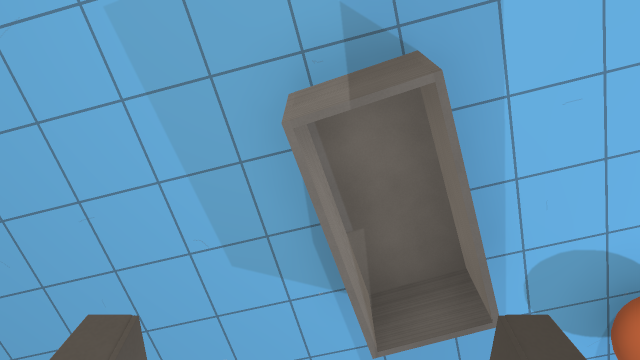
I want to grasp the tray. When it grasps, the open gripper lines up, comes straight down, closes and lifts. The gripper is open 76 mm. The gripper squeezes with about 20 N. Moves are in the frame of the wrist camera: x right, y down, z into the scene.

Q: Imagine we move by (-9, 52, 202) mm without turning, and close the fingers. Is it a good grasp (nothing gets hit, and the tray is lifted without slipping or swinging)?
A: No.
